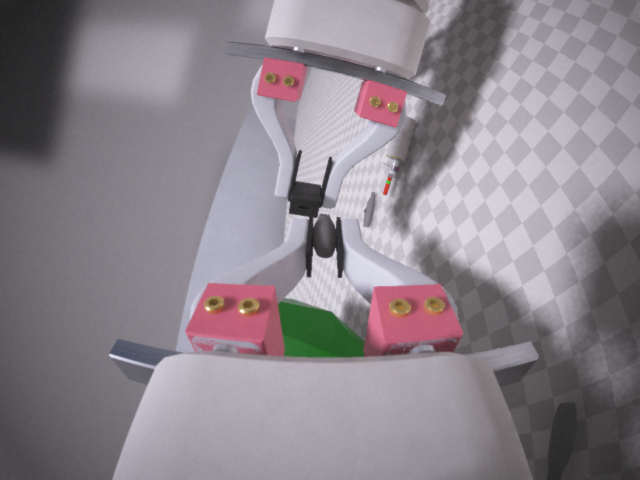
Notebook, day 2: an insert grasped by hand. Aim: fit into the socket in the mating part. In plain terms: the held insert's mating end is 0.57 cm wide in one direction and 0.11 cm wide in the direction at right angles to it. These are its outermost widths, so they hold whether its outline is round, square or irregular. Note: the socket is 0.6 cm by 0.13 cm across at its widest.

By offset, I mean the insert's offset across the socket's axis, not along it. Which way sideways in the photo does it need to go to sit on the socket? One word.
left
